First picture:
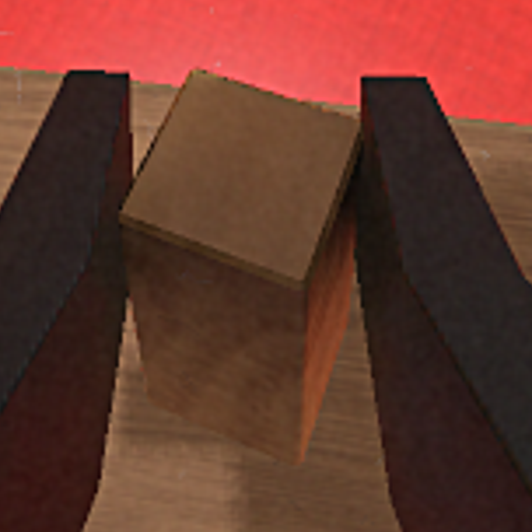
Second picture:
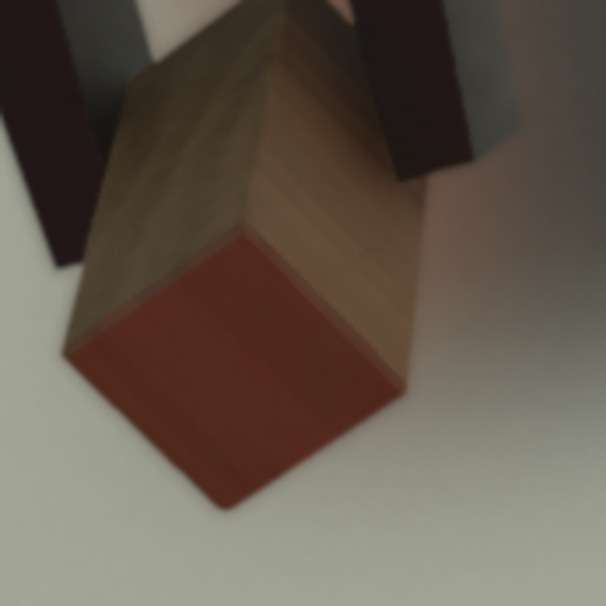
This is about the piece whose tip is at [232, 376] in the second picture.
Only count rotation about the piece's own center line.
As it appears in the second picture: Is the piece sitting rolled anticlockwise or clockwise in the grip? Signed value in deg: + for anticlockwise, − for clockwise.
20.9

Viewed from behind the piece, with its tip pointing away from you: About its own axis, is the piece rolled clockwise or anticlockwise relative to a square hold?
clockwise

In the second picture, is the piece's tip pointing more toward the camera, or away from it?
toward

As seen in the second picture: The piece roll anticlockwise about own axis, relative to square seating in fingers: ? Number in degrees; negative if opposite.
20.9
